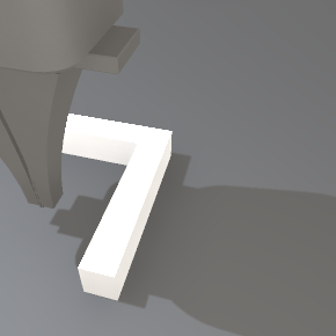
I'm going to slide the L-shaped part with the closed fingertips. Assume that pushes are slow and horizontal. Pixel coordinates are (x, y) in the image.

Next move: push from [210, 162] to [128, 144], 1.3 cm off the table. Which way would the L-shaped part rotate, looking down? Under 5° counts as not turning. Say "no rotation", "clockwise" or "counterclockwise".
counterclockwise
